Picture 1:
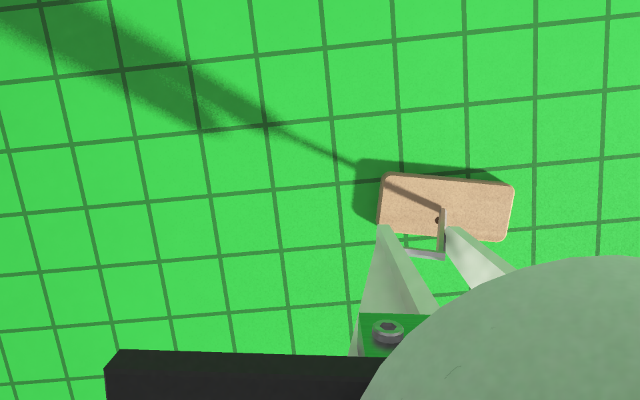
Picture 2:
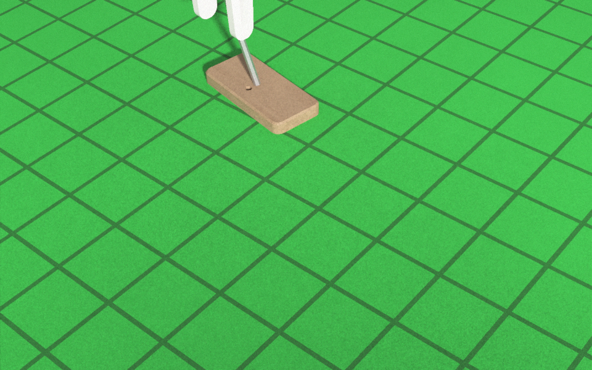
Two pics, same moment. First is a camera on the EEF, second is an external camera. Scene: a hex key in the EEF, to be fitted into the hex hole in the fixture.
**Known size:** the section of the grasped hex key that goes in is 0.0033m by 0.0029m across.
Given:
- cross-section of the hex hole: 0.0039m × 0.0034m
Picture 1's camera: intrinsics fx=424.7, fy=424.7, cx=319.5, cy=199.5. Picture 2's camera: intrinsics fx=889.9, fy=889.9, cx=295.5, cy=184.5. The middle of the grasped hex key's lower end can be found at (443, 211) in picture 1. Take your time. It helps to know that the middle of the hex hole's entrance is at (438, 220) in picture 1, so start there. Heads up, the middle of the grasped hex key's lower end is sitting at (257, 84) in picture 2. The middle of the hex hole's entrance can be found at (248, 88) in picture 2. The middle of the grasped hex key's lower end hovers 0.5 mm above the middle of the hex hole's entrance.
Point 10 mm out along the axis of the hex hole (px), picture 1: (444, 226)
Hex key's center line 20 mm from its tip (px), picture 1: (442, 226)
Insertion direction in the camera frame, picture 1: [0.02, -0.22, 0.98]
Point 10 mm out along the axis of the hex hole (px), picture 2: (247, 71)
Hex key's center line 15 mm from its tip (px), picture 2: (247, 57)
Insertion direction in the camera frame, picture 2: [0.03, 0.75, 0.67]
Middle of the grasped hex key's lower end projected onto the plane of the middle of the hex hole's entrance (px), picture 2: (257, 85)
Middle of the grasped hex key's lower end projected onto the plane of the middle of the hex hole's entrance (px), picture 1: (442, 210)
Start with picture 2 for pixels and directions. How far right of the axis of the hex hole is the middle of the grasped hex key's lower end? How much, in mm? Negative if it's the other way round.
4.5
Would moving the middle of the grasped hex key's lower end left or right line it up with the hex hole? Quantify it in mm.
4.5 mm left
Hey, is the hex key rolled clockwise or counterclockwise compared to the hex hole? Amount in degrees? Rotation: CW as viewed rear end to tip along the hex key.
Hard to tell from this view: probably between 22.0 deg clockwise and 11.0 deg counterclockwise. A closer look or another angle would help.
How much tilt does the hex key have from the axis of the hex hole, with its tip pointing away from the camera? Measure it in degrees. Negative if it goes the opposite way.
-8.6
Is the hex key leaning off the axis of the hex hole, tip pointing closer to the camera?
Yes
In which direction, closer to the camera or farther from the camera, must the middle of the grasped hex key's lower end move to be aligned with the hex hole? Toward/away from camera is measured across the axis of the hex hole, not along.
Closer
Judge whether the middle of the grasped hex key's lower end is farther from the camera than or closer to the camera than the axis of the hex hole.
Farther
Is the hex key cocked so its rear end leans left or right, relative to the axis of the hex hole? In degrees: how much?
14.0 deg left
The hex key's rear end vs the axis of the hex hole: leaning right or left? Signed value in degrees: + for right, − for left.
-14.0
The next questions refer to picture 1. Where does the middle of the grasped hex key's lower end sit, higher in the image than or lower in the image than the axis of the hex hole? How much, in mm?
4.5 mm higher
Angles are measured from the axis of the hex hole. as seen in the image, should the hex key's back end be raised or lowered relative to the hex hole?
it should be raised.
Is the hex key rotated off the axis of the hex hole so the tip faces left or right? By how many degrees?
15.4 deg right
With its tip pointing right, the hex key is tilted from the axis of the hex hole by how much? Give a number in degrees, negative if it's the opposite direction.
15.4
